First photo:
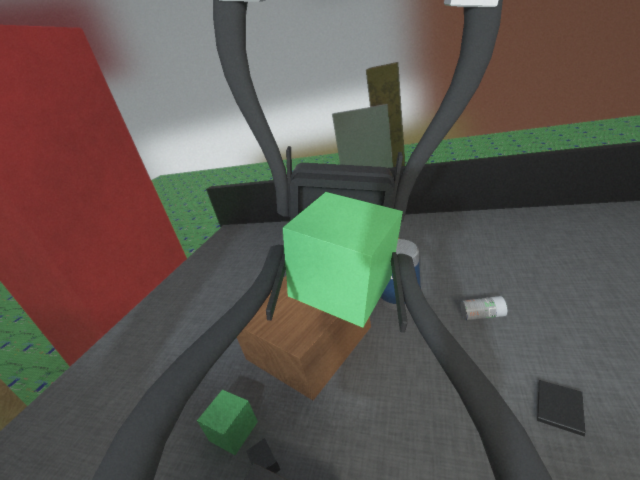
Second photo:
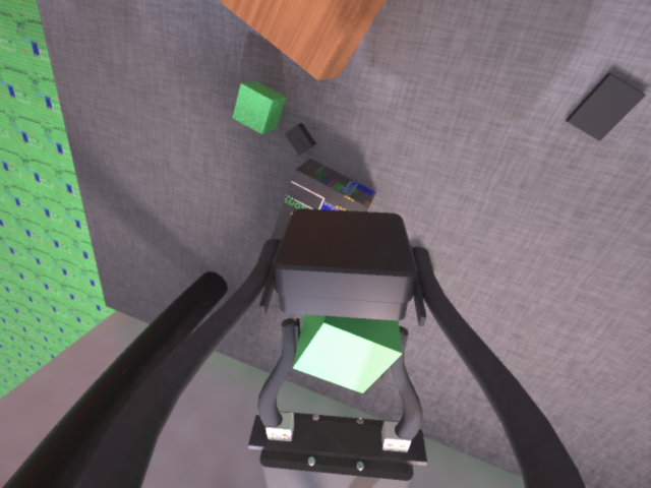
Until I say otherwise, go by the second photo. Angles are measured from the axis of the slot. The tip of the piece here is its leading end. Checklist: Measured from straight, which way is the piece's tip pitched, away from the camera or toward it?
The tip is pitched 4° toward the camera.
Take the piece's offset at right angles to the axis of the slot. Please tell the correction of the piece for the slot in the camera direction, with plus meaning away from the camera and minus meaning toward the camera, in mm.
+2.8 mm
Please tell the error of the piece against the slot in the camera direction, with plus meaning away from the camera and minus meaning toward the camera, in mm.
-2.8 mm
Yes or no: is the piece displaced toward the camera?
Yes
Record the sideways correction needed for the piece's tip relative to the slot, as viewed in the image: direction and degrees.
Left, 24°
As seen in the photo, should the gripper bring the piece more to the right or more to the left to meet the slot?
It should bring it more to the left.
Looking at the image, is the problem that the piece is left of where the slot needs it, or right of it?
It's right of it.
